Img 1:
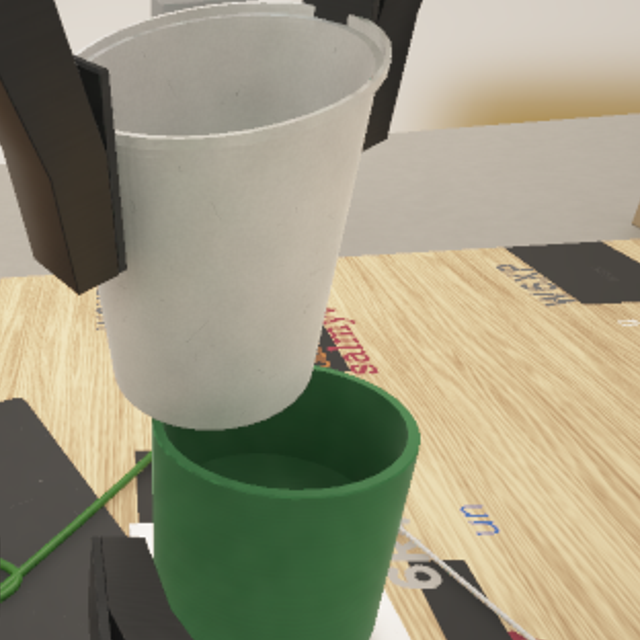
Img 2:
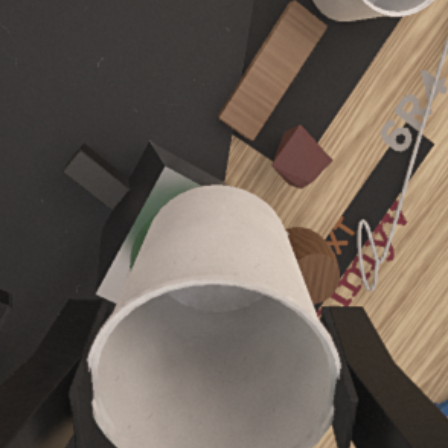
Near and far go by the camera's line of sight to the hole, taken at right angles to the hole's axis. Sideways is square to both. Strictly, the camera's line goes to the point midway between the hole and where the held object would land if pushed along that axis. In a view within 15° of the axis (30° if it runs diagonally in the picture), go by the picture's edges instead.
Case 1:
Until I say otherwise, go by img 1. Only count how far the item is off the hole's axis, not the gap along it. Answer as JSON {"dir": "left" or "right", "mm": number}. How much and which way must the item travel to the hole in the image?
{"dir": "right", "mm": 18.6}
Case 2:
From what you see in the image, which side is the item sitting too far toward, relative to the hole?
The left
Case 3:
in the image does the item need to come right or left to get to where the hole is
right
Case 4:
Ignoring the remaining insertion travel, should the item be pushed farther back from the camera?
No.
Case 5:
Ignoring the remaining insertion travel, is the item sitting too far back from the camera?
Yes.
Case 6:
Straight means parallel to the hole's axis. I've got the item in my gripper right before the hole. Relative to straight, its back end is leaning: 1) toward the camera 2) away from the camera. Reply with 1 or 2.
1
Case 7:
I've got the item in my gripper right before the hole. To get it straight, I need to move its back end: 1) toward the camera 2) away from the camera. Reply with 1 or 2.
2
